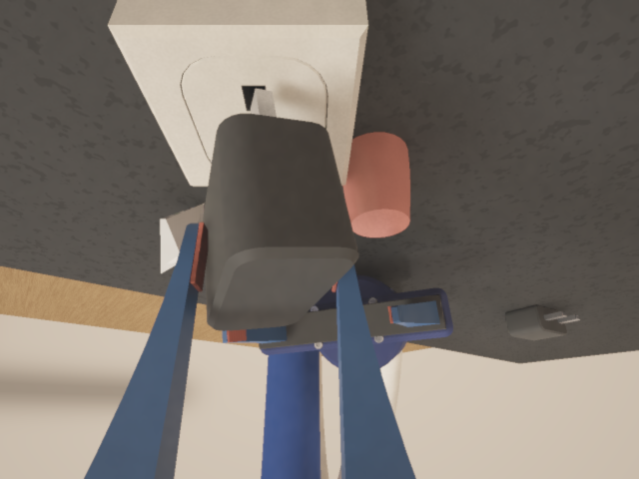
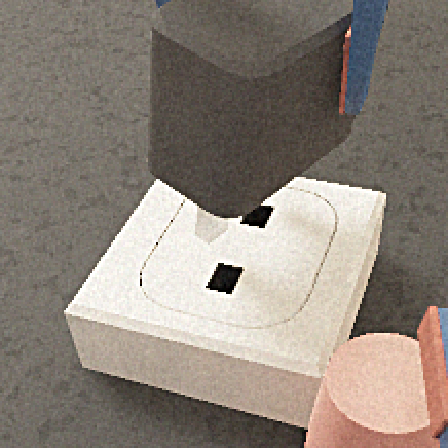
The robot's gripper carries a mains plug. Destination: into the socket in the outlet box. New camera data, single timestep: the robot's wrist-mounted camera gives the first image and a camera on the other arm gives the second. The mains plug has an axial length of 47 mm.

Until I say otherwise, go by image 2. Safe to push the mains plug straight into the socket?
No. Tilt the mains plug's tail end 9° left and 3° to the far side, pivoting on its tip. Turn it 19° counterclockwise, as seen from its tail end. Move the mains plug 0.5 mm left and 5.3 mm to the near side. Then push it straight in.
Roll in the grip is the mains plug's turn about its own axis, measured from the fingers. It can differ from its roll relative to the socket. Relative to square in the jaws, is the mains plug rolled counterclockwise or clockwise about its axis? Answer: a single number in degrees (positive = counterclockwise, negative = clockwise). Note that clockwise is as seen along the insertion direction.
-19
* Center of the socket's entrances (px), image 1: (261, 129)
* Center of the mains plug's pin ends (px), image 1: (252, 131)
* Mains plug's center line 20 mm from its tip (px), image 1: (259, 193)
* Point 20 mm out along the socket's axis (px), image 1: (256, 187)
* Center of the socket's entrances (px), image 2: (242, 245)
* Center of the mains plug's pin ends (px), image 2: (243, 210)
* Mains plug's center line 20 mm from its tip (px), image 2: (255, 135)
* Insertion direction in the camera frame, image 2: [0.04, 0.64, 0.76]
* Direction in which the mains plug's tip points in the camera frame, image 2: [-0.12, 0.60, 0.79]
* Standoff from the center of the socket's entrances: 5.7 mm
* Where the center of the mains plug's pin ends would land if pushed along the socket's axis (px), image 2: (243, 229)
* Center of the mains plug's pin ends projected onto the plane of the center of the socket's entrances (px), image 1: (253, 116)
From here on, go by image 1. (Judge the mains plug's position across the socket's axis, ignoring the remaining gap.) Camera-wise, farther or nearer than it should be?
Nearer
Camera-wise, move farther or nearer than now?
Farther
